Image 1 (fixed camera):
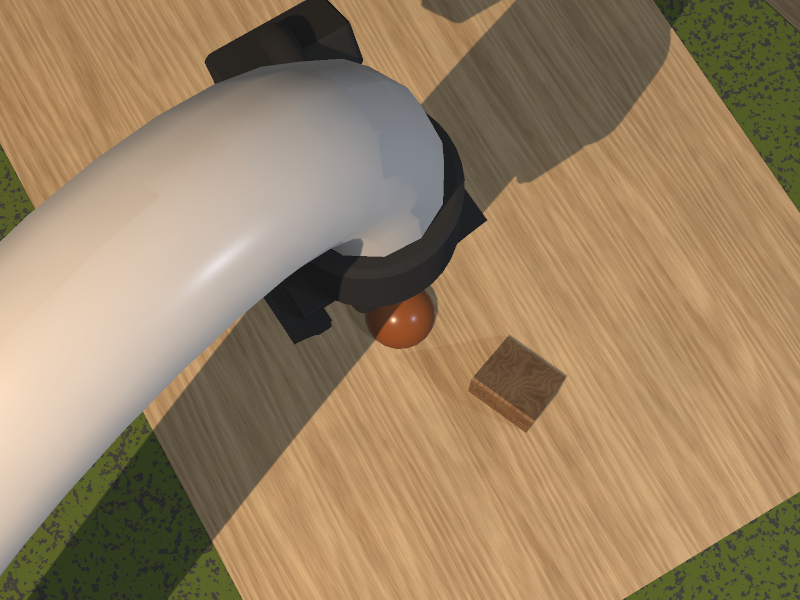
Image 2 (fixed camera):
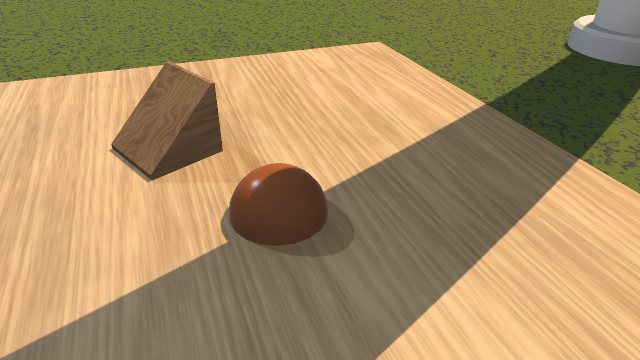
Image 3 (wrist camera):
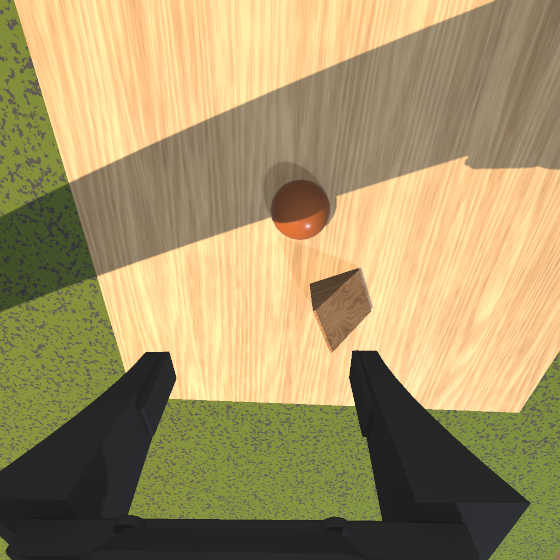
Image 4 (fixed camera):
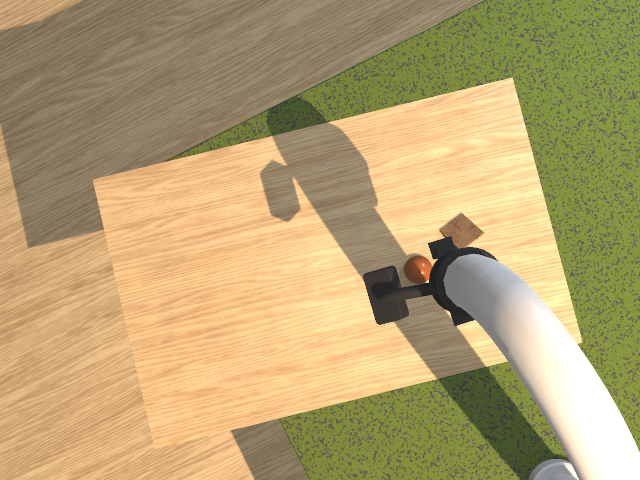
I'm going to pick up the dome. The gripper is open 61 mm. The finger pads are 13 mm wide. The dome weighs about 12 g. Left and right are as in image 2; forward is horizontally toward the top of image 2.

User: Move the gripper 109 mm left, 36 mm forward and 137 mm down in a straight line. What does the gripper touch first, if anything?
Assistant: The wedge
